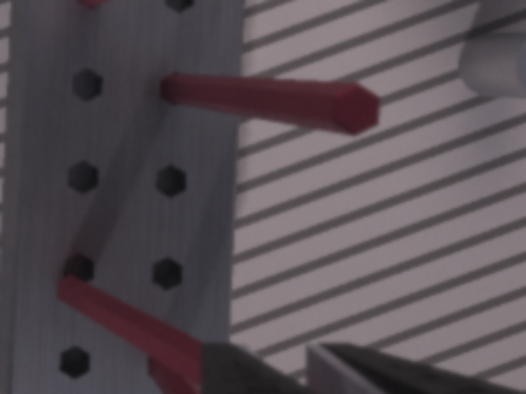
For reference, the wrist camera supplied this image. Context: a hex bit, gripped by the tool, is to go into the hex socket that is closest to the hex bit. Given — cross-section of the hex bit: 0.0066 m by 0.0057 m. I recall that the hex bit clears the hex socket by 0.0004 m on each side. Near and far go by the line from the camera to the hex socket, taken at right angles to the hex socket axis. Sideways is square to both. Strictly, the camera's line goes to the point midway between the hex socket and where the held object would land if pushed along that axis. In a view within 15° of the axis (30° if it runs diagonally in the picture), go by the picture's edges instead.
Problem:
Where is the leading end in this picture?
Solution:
[69, 289]
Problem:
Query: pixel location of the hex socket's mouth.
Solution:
[79, 269]
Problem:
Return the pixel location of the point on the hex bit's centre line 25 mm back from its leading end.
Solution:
[116, 316]
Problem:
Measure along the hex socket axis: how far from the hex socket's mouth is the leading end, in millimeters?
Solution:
0.7 mm
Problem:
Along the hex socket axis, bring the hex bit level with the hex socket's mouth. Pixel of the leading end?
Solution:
[68, 288]
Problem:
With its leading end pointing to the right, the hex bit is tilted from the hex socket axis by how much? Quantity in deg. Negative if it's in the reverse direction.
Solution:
-12
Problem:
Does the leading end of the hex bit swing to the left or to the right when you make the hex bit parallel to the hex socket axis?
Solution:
Right
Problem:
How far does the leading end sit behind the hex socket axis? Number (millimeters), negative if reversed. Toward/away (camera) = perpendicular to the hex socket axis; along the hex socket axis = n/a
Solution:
2.3
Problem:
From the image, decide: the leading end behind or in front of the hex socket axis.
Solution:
Behind
